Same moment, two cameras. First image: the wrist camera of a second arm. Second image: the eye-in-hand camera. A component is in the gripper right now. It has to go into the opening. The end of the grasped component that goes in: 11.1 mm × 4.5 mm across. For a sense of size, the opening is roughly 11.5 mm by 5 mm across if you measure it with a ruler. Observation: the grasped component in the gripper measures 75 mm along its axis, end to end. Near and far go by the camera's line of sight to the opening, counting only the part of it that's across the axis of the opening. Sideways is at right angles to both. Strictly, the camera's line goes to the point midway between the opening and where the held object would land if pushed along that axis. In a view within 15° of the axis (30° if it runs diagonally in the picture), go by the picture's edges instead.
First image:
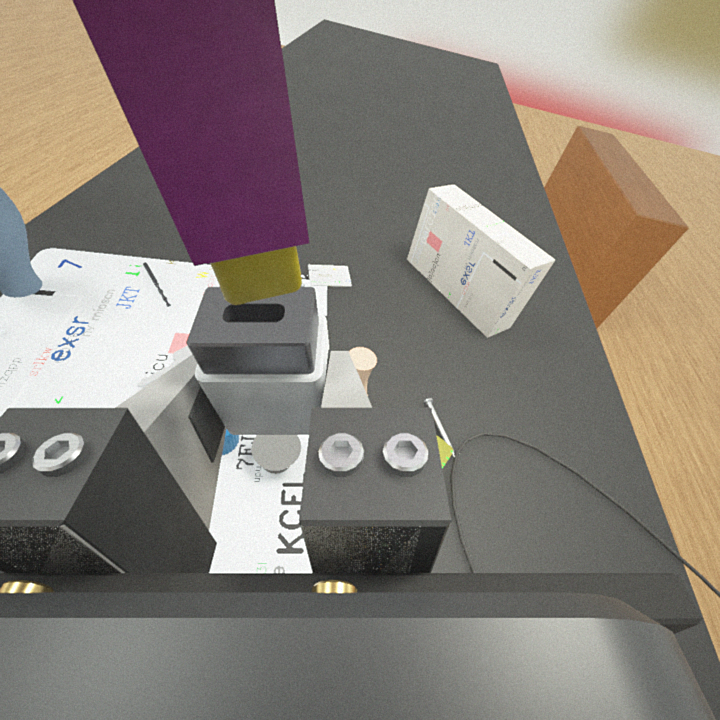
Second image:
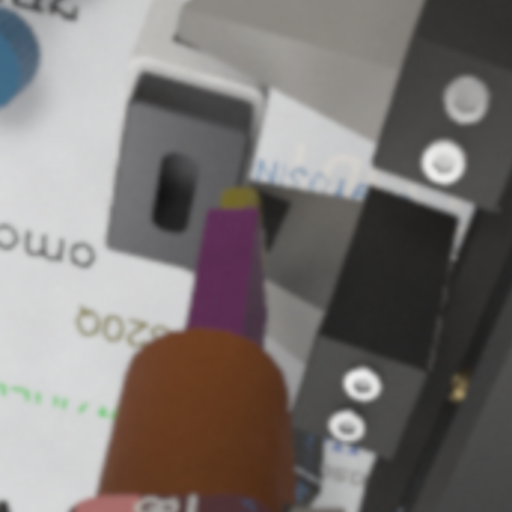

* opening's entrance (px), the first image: x=254, y=312
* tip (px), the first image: x=263, y=288
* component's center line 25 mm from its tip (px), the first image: x=204, y=82
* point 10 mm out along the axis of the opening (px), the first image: x=240, y=270
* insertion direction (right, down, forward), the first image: [0.00, 0.61, 0.80]
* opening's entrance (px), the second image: x=174, y=194
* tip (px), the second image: x=243, y=227
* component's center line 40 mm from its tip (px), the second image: x=212, y=449
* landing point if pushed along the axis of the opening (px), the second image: x=252, y=171
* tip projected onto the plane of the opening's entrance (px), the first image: x=280, y=350
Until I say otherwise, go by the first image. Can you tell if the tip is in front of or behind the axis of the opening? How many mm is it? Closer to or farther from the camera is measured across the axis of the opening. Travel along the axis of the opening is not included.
in front, 10.5 mm
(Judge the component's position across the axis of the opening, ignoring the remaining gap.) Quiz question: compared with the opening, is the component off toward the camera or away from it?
Toward it
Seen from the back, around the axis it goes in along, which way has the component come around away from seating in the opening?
Counterclockwise
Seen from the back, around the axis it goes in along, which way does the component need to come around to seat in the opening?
Clockwise
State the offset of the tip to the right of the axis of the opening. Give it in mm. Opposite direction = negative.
+2.6
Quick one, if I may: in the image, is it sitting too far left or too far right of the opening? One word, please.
right
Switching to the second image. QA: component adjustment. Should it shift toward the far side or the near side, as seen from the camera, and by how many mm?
Far side, 6.0 mm
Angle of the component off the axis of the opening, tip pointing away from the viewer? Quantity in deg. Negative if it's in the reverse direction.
-0.8
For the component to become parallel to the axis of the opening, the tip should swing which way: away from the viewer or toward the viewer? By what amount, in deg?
away, 0.8°
